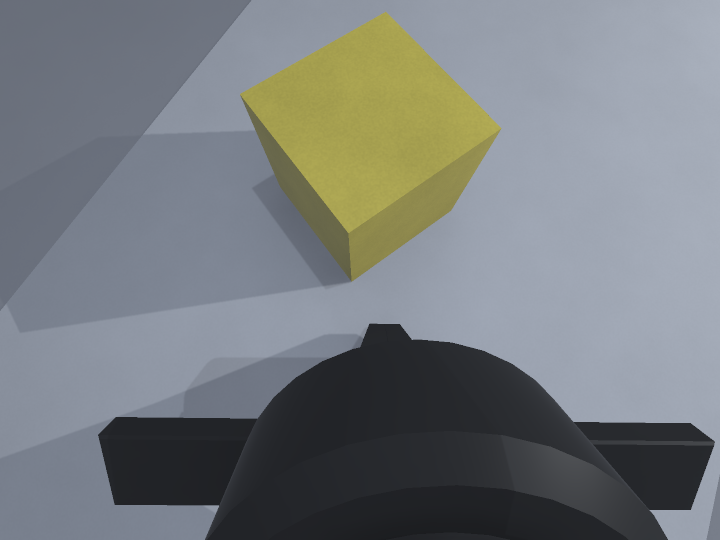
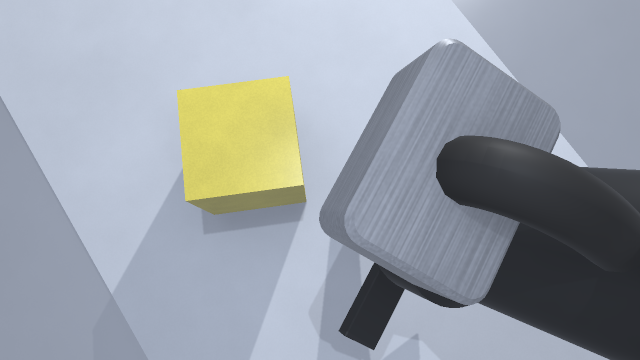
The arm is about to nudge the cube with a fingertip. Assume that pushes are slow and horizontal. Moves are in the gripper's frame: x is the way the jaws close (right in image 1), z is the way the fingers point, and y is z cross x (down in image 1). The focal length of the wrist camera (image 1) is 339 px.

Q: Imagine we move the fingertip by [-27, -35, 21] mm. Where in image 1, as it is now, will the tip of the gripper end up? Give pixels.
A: [316, 229]

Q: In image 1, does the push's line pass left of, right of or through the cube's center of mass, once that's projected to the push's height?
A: Left of it

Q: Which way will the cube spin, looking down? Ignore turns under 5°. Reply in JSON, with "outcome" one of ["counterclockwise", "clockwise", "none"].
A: {"outcome": "clockwise"}

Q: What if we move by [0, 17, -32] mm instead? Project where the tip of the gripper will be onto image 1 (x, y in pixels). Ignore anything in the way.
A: [389, 432]
